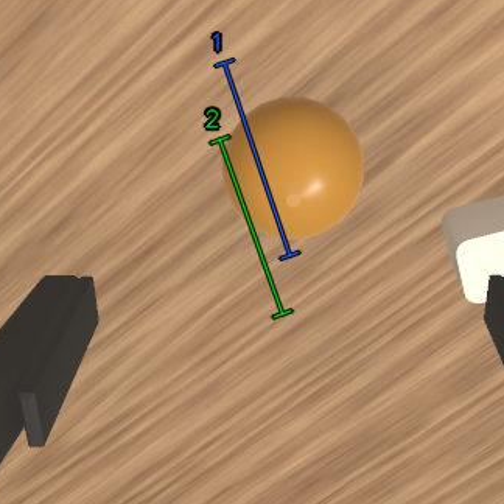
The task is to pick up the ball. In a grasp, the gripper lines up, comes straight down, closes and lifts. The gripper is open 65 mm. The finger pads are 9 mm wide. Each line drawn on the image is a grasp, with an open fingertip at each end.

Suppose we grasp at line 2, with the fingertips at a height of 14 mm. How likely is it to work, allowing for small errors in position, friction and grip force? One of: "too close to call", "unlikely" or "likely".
unlikely
